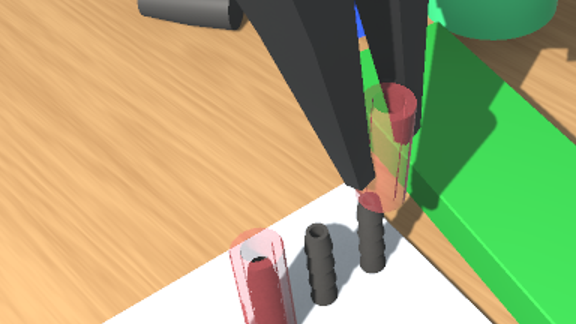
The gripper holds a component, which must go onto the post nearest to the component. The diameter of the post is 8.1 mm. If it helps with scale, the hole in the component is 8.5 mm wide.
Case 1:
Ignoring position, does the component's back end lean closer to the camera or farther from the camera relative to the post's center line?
closer
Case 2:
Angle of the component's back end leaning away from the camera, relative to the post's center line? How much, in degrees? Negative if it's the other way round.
-3
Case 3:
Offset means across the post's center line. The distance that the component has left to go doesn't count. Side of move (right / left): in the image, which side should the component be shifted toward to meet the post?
Left
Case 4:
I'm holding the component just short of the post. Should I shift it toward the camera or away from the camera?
I should shift it away from the camera.
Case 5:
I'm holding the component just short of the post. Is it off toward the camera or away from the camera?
It's off toward the camera.
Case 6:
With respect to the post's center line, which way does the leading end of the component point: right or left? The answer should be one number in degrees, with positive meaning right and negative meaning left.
-5
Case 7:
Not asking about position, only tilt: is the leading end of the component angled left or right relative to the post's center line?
left
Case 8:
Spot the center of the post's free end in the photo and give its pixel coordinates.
[369, 200]
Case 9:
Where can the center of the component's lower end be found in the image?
[380, 193]
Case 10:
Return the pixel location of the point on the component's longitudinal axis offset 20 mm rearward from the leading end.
[385, 144]
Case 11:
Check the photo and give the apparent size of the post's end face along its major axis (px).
22
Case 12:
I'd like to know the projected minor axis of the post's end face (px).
17
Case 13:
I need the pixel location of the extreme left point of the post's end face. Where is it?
[357, 200]
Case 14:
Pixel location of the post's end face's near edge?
[369, 208]
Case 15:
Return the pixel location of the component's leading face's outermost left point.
[355, 193]
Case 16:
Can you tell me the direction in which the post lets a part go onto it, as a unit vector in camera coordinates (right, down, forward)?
[-0.02, 0.77, 0.64]
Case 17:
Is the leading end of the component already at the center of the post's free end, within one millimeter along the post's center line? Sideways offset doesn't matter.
no
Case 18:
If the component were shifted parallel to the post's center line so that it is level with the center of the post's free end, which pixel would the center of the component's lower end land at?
[381, 206]
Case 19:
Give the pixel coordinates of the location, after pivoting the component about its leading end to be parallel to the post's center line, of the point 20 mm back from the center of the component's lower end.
[378, 141]
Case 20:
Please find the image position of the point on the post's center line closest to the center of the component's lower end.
[368, 187]
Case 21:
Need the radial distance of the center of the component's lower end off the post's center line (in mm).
4.4
